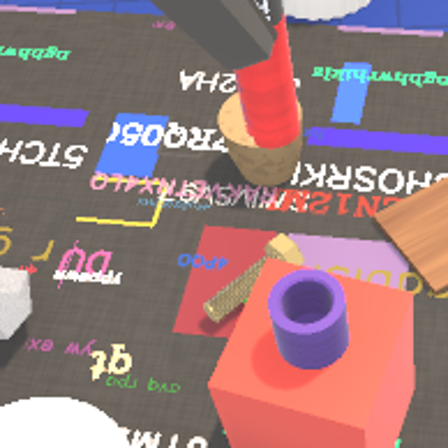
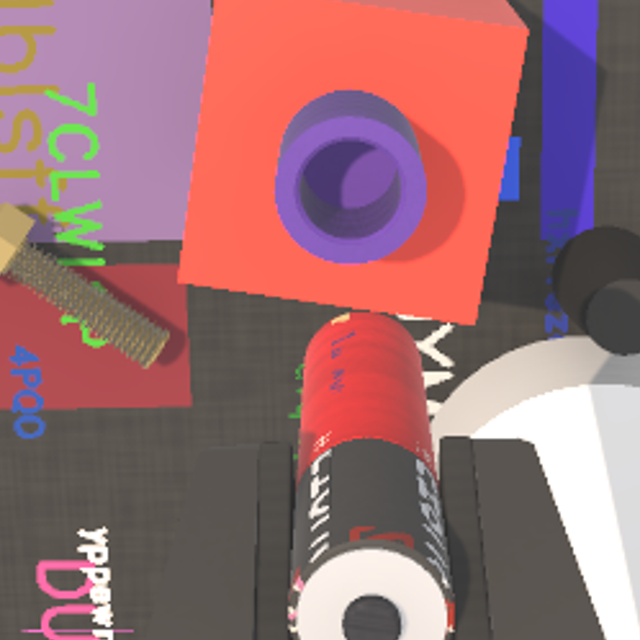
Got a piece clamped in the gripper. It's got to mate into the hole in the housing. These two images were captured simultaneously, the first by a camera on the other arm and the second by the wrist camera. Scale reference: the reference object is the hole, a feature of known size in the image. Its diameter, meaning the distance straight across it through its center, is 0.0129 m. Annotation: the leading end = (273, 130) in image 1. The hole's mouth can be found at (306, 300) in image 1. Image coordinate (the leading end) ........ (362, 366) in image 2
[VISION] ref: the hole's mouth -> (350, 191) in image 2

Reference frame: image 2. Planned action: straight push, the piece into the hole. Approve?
Yes. It's lined up and straight, so guide it straight in.

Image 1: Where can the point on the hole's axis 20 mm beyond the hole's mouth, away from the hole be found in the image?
(297, 252)

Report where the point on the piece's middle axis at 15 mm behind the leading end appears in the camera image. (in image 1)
(263, 71)

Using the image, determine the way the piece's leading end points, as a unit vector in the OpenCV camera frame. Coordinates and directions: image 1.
[0.05, 0.57, 0.82]

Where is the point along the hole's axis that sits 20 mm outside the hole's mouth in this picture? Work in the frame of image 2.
(352, 235)

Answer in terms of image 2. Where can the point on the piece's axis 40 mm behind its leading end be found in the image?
(370, 587)

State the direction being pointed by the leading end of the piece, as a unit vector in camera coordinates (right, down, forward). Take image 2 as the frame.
[0.04, -0.25, 0.97]

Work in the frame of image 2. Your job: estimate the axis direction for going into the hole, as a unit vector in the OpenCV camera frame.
[0.03, -0.25, 0.97]

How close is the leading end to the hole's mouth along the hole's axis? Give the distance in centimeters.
6.03 cm

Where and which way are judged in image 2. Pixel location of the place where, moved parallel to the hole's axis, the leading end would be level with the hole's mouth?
(353, 194)

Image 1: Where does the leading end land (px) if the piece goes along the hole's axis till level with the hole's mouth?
(304, 301)

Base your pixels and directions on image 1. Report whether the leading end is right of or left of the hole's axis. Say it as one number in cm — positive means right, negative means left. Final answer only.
-0.05

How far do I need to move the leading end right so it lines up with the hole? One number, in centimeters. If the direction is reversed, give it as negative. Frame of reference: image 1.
0.05

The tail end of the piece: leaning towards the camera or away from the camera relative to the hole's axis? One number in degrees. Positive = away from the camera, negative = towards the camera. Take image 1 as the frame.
0
